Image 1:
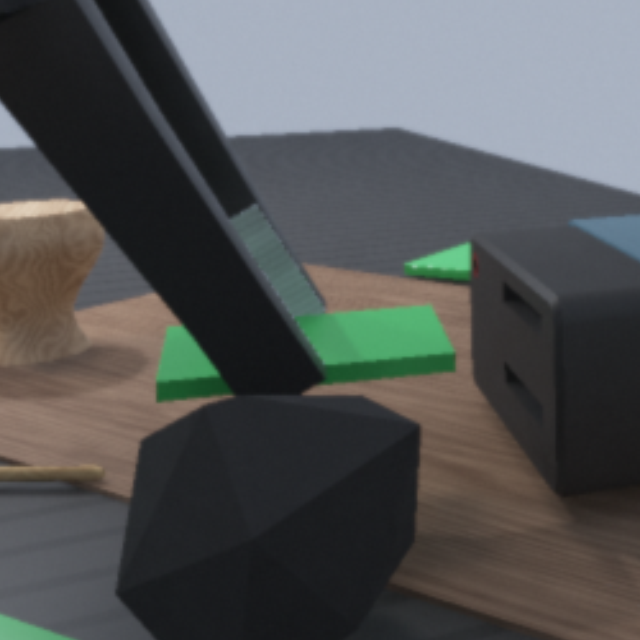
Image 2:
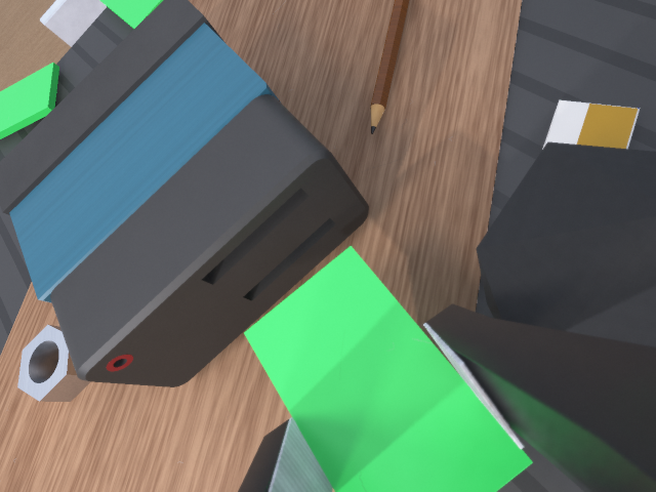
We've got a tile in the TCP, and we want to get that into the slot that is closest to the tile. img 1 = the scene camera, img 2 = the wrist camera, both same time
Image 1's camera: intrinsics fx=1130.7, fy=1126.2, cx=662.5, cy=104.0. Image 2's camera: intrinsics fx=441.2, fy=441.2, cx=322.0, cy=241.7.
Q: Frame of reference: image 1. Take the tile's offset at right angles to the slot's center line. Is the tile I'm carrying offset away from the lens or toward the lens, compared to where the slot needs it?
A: It's offset away from the lens.
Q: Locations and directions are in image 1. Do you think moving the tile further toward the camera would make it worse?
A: No
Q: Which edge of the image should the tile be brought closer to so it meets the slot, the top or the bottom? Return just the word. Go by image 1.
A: top
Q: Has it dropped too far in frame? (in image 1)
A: Yes
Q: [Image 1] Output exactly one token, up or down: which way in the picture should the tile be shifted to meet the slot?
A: up
